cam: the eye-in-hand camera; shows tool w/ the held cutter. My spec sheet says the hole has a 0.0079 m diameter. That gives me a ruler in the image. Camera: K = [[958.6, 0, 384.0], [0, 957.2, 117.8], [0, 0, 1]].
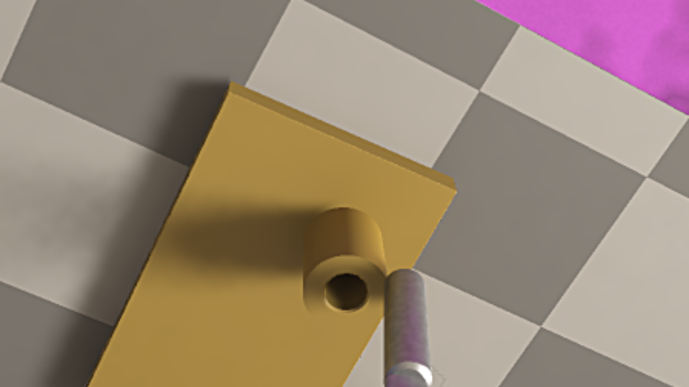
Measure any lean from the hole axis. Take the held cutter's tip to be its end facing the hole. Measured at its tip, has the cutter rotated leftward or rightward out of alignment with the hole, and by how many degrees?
Rightward, 4°

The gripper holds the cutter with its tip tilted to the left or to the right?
The tip is tilted to the right.

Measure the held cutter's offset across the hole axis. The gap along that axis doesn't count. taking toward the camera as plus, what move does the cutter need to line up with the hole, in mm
-0.7 mm

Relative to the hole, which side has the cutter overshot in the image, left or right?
Right

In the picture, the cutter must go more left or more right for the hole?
More left

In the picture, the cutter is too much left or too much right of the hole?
Too much right
